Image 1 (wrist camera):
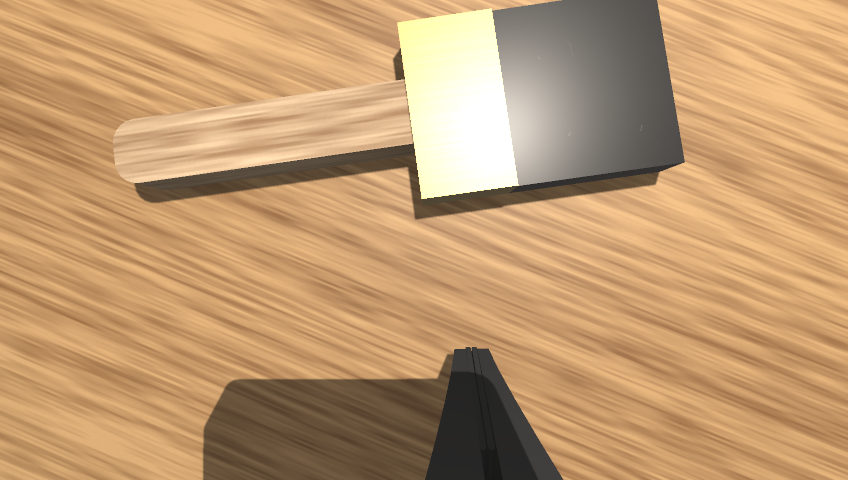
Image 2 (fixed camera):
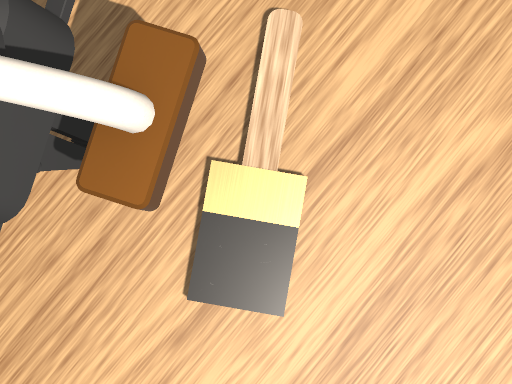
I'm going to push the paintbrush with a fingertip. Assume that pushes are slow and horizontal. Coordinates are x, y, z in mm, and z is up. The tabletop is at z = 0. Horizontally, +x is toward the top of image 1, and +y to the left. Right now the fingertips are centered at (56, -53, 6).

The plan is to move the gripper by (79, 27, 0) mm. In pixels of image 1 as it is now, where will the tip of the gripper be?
(377, 88)

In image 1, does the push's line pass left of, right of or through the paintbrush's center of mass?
Left of it

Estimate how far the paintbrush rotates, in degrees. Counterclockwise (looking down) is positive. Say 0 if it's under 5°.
-31

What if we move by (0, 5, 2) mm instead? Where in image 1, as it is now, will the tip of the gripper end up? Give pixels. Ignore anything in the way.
(451, 368)

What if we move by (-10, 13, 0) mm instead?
(423, 402)
